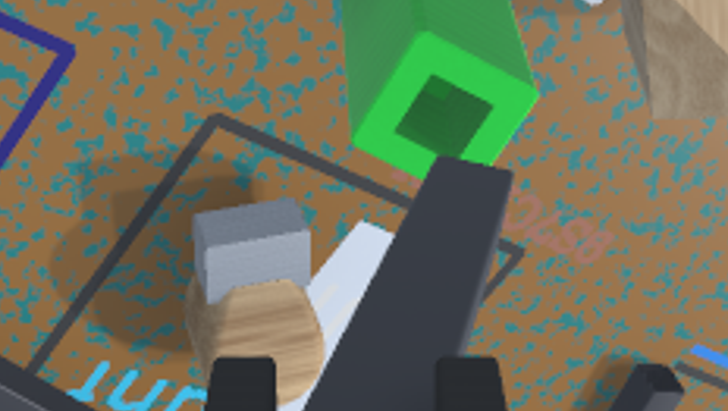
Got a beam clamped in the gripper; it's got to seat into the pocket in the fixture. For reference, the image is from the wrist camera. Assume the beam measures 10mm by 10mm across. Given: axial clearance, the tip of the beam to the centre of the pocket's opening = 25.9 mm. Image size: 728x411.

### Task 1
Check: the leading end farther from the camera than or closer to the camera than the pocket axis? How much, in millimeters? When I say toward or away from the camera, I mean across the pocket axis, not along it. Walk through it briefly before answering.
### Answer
Leading end at x=467, y=200, pocket at x=443, y=119
Gap along the axis ≈ 25.9 mm
Pushed straight in, it lands at x=448, y=105
Its miss has a component of 11.8 px closer to the camera
Scale that way ≈ 6.4 px/mm
Offset = 11.8 / 6.4 = 1.8 mm
Answer: closer, 1.8 mm

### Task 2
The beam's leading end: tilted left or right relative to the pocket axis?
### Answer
right

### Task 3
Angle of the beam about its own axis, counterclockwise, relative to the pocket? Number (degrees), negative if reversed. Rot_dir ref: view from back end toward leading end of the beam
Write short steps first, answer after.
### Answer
Across its leading end, its midline runs from x=428, y=191 to x=506, y=209
Matched to the pocket, that would run from x=433, y=178 to x=500, y=221
So it's rolled about 21° counterclockwise
Answer: 21

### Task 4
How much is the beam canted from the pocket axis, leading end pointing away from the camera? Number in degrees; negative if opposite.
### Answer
17
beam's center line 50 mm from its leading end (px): x=409, y=345
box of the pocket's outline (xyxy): [393, 73, 494, 163]
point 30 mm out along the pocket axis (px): x=464, y=231
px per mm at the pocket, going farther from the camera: 6.4
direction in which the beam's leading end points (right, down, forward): [0.17, -0.34, 0.92]
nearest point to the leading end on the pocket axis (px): x=461, y=214
